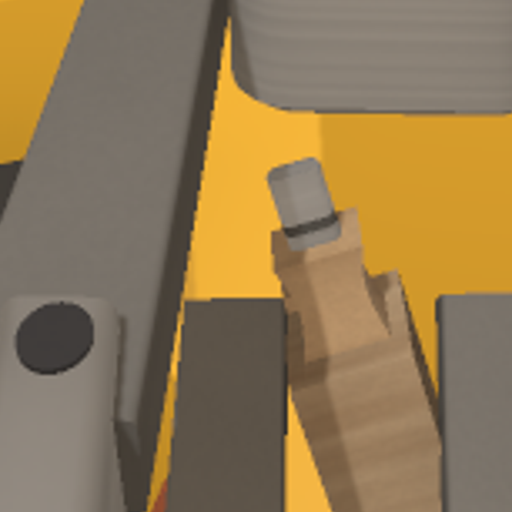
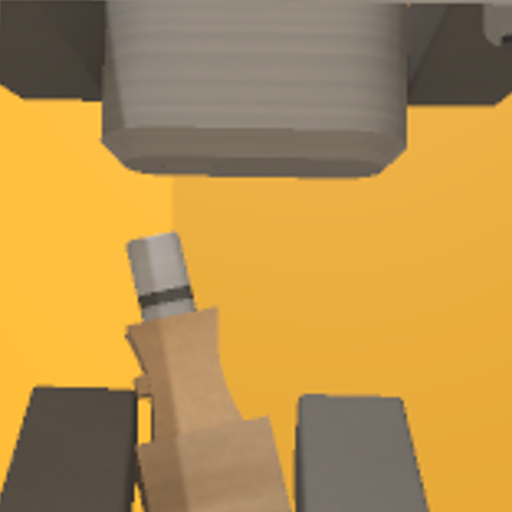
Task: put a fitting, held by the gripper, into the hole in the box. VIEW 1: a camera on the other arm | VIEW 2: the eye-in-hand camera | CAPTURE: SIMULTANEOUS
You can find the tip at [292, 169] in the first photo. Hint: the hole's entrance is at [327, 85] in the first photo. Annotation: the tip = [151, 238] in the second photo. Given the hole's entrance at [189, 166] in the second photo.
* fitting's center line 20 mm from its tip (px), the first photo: [348, 335]
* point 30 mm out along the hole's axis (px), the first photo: [328, 335]
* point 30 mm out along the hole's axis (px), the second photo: [178, 483]
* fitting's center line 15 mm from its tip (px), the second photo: [187, 394]
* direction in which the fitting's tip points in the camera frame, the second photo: [-0.23, -0.95, 0.20]
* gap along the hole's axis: 8 mm
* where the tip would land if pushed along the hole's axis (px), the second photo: [155, 159]
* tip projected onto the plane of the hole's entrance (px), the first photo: [291, 101]
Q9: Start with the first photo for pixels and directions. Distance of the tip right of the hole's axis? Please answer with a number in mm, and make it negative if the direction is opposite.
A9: -3
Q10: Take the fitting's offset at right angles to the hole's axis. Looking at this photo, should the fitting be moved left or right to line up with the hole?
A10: It should be moved right.
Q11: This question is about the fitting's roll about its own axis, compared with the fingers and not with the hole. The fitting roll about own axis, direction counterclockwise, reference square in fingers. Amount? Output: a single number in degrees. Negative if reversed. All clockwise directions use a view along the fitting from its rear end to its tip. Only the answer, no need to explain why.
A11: -5
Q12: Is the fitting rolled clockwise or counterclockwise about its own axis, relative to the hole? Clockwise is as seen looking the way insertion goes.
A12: clockwise
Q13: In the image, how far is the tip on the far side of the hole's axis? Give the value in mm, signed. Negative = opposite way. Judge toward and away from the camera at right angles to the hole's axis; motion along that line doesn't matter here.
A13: -2
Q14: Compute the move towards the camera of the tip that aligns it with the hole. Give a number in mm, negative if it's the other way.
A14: -2
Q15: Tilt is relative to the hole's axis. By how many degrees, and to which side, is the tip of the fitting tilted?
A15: 15° to the left
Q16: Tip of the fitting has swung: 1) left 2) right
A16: 1
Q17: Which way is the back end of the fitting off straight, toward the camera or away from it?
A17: Toward the camera, by 3°.
